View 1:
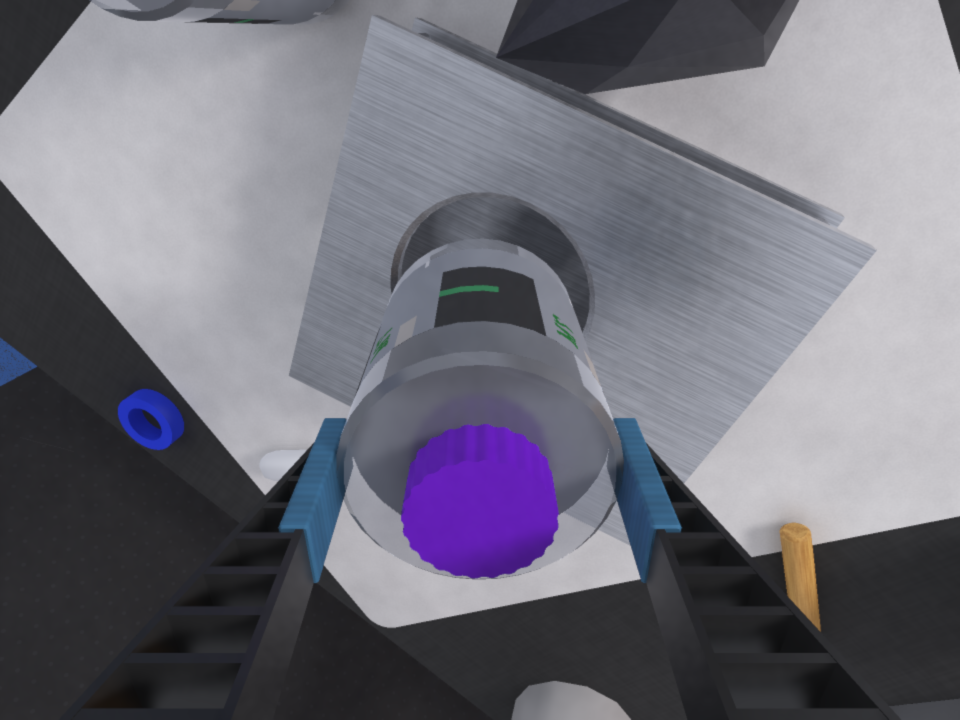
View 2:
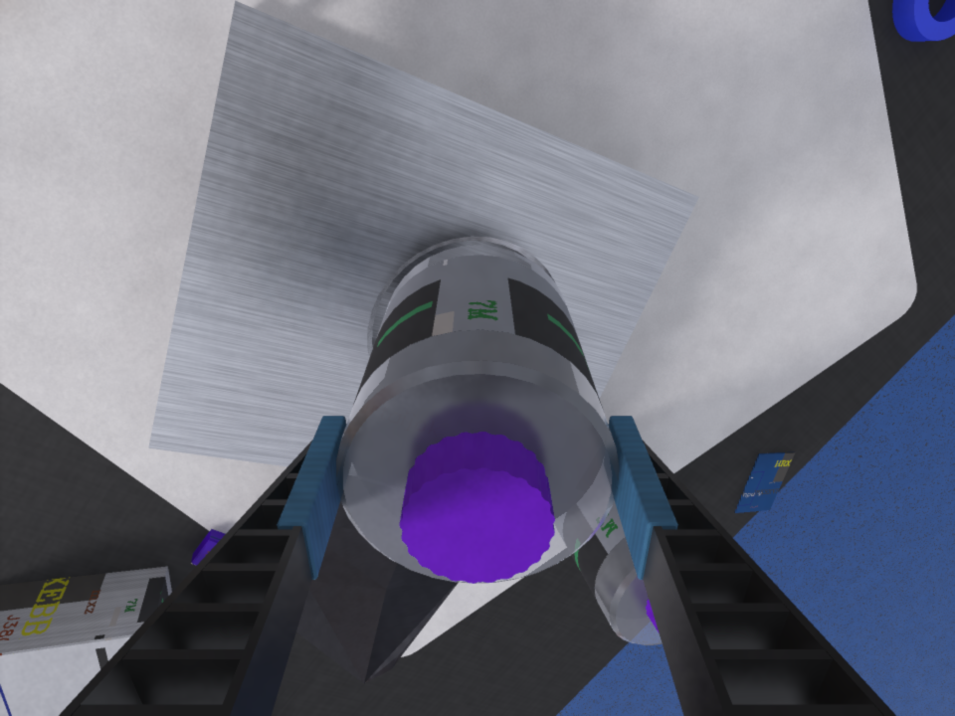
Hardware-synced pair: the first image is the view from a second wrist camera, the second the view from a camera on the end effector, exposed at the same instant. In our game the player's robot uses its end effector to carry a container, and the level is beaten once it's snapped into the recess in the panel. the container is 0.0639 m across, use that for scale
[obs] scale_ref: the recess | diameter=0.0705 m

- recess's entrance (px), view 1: [488, 299]
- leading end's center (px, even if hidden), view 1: [480, 328]
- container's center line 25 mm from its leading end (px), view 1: [480, 363]
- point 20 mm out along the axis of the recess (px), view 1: [472, 322]
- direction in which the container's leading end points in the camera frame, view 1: [0.00, -0.47, 0.88]
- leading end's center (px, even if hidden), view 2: [477, 333]
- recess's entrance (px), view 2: [469, 336]
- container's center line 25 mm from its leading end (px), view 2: [477, 368]
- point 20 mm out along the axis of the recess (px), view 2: [484, 360]
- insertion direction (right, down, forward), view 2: [-0.27, -0.44, 0.86]
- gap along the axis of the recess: 11.1 mm
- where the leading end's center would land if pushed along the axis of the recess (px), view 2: [469, 320]
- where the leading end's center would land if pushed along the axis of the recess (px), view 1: [488, 315]

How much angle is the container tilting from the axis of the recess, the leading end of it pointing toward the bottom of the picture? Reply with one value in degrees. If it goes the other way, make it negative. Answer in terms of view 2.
-1

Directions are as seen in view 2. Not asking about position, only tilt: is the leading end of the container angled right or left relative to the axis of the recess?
right

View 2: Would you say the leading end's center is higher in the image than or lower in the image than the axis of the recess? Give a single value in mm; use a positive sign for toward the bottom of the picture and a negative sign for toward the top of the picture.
-6.2

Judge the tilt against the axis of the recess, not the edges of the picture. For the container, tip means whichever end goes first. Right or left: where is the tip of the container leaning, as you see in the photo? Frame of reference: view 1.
left

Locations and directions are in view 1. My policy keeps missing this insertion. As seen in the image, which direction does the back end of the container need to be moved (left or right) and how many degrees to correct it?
Left, 16 degrees
